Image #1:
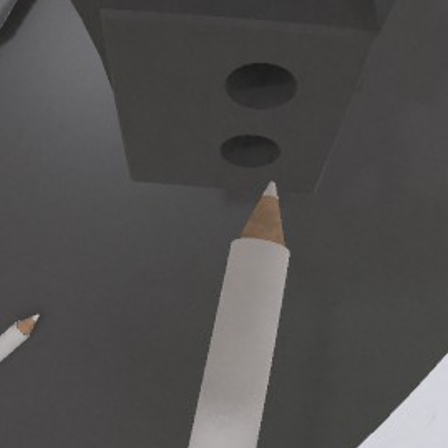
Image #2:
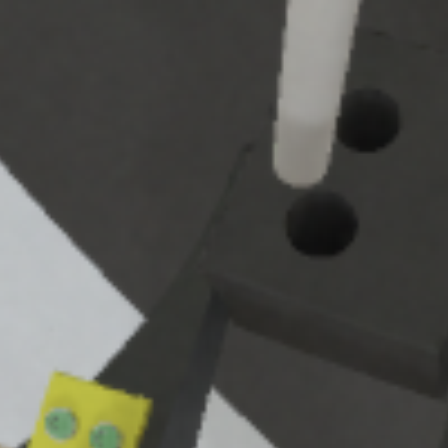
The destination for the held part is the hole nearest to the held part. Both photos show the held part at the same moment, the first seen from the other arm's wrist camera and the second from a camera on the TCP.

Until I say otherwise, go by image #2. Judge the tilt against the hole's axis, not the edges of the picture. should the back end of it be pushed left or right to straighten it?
left
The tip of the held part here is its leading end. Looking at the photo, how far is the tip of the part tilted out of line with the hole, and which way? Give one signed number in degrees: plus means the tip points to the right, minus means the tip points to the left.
-9°
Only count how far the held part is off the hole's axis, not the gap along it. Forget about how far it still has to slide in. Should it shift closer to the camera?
Yes
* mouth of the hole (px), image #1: (260, 87)
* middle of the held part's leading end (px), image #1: (272, 183)
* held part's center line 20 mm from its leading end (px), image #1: (247, 319)
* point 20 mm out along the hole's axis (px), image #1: (259, 196)
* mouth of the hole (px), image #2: (321, 223)
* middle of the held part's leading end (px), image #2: (297, 185)
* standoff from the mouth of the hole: 17.9 mm
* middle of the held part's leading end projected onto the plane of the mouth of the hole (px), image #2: (310, 222)
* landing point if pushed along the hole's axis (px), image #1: (272, 86)
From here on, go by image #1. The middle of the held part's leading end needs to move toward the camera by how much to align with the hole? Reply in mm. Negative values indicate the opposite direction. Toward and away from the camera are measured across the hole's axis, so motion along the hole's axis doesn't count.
-0.2
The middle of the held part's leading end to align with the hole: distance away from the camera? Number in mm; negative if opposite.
0.2
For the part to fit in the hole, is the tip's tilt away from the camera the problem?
No
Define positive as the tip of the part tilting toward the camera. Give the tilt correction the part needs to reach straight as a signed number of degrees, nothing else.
-3
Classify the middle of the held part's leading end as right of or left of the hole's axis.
right
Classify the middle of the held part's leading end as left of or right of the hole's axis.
right
